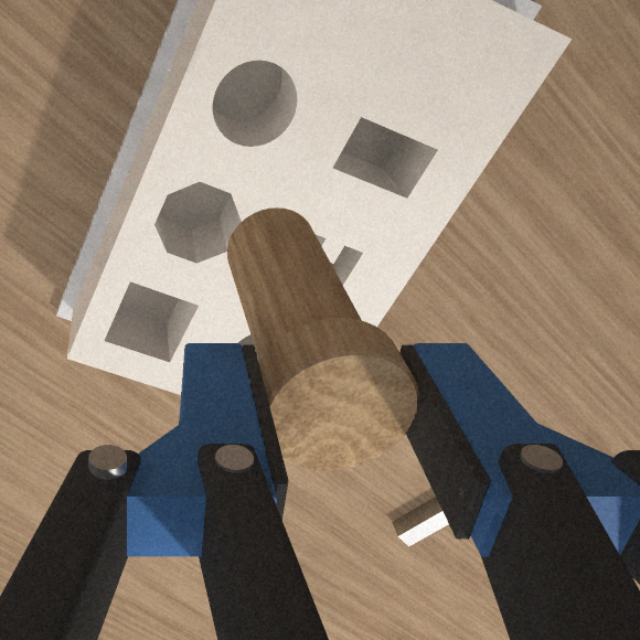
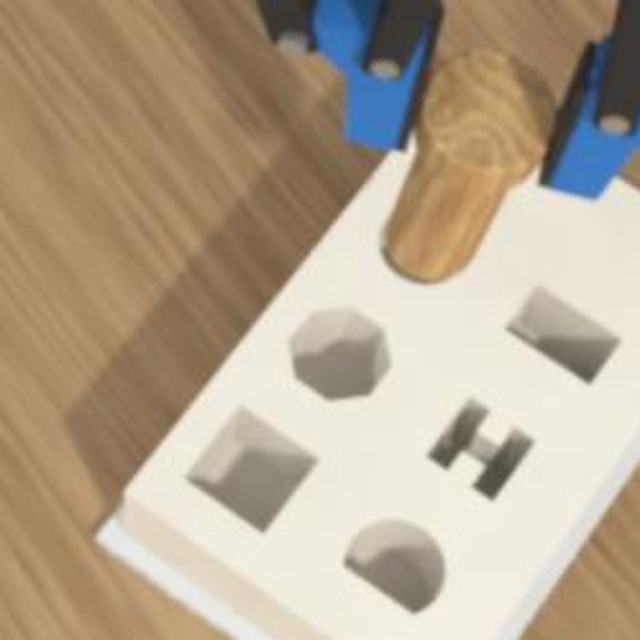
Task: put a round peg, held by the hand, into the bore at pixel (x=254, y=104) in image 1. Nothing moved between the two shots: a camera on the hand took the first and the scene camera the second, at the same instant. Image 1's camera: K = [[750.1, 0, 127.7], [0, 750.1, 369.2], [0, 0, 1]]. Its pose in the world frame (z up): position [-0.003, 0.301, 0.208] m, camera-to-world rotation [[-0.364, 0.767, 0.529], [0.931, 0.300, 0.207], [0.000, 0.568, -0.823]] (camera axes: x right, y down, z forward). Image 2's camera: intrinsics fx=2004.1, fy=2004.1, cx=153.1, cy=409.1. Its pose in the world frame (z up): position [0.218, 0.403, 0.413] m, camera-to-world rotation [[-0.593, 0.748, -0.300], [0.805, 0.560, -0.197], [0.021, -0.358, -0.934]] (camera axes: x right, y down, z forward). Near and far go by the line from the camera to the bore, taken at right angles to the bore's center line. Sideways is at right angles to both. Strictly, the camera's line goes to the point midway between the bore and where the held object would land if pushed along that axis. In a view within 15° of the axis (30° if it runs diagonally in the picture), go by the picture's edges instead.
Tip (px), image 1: (270, 248)
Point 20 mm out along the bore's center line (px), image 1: (268, 131)
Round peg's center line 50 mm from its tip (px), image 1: (336, 404)
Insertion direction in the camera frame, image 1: [0.00, -0.57, 0.82]
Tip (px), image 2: (431, 237)
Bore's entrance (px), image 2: (424, 243)
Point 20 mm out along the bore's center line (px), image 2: (438, 199)
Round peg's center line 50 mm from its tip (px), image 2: (487, 116)
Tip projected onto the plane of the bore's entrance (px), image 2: (404, 318)
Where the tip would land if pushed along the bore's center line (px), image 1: (246, 180)
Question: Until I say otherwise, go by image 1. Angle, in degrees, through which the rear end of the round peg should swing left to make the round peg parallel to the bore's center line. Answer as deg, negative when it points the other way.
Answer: +1
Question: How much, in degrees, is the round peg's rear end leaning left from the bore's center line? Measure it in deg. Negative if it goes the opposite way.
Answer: -1
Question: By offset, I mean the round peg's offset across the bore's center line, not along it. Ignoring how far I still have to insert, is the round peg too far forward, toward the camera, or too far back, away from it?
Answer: It's too far back.
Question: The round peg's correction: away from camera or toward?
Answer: Toward the camera.
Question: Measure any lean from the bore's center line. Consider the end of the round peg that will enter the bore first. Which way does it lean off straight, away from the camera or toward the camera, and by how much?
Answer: Toward the camera, 3°
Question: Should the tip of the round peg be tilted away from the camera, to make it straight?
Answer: Yes
